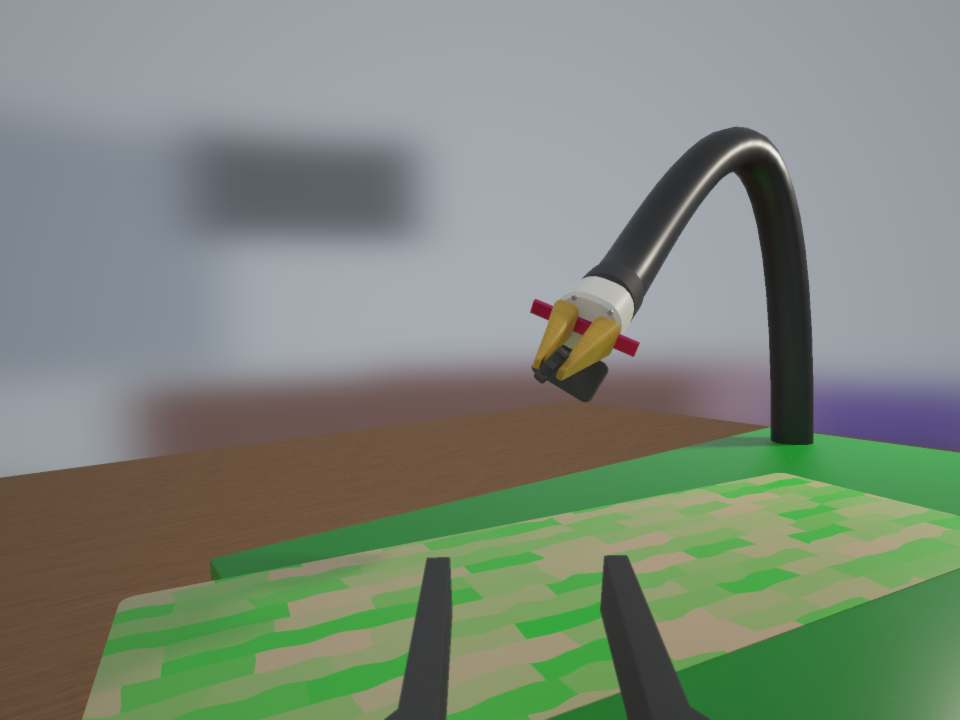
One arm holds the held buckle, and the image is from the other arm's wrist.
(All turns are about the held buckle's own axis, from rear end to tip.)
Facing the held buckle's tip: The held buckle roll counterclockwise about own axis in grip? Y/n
no
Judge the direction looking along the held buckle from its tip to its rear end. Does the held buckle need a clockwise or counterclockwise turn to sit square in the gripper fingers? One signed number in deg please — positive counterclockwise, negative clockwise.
18
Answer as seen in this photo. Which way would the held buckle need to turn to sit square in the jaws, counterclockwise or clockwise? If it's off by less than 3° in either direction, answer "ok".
counterclockwise
